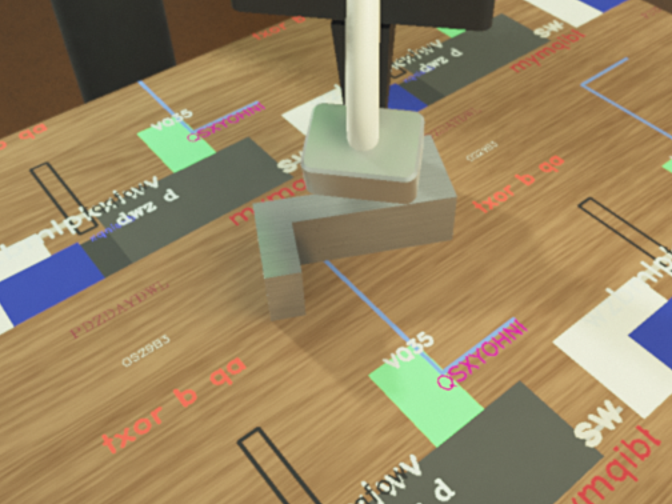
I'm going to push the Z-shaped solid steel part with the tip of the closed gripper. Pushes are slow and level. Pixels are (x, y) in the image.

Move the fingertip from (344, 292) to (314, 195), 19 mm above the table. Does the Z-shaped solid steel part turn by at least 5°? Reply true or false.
true
